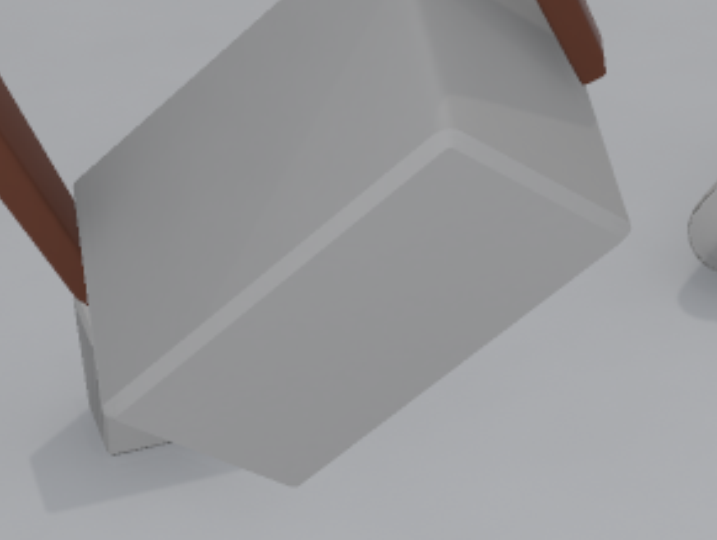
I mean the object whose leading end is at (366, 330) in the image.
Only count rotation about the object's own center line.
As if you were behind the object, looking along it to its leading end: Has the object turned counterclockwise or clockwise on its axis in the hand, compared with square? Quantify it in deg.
clockwise, 20 degrees

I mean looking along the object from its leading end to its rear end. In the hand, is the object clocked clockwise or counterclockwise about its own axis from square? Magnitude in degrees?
counterclockwise, 20 degrees

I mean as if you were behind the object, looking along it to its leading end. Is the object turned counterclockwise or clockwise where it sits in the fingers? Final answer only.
clockwise
